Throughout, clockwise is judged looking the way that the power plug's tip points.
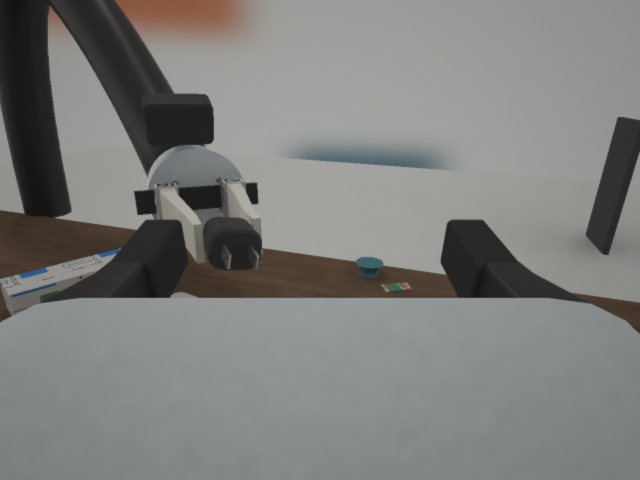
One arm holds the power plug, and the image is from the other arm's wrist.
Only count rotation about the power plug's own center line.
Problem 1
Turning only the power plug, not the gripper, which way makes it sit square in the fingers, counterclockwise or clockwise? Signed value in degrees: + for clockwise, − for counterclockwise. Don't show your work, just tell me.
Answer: +9
